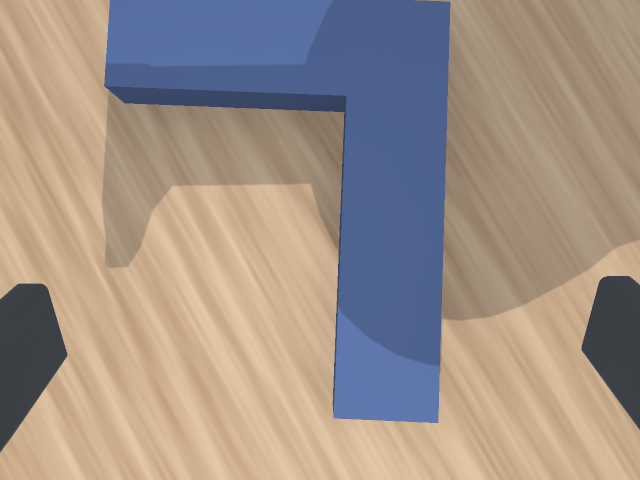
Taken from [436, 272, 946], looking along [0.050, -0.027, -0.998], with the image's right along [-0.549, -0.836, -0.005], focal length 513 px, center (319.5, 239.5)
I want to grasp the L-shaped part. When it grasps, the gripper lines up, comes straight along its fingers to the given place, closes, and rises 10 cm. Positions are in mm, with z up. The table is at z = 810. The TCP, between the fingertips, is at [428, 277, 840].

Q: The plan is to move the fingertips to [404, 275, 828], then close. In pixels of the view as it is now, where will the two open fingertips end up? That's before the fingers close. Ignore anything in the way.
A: [150, 400] and [629, 394]

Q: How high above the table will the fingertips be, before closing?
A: 18 mm

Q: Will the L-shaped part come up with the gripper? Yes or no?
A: No

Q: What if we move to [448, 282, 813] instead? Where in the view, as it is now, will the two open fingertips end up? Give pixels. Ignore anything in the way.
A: [55, 255] and [472, 249]
